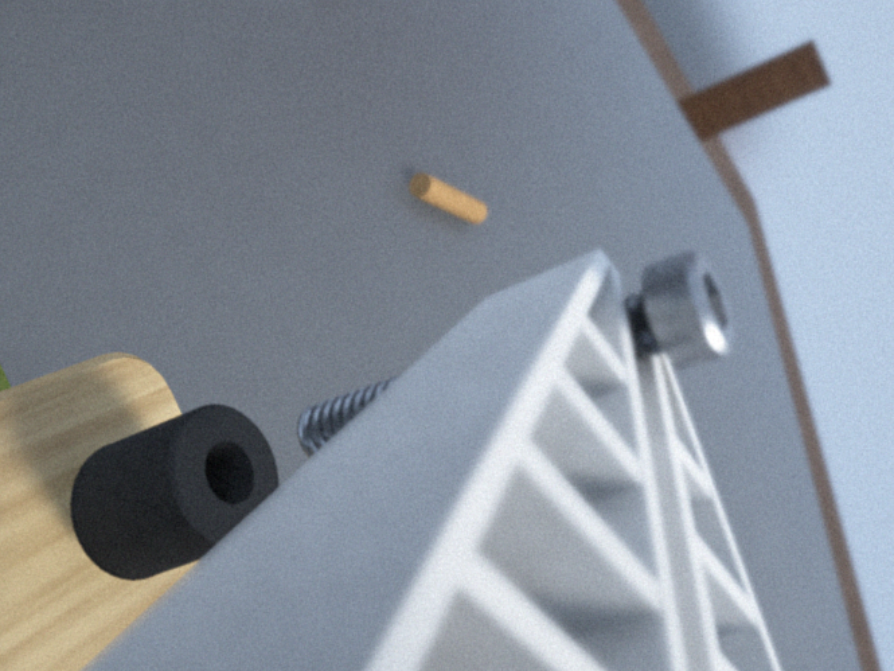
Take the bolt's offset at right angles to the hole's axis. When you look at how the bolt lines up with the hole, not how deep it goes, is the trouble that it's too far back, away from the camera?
Yes

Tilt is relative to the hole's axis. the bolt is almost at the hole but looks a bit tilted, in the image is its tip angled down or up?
its tip is angled up.
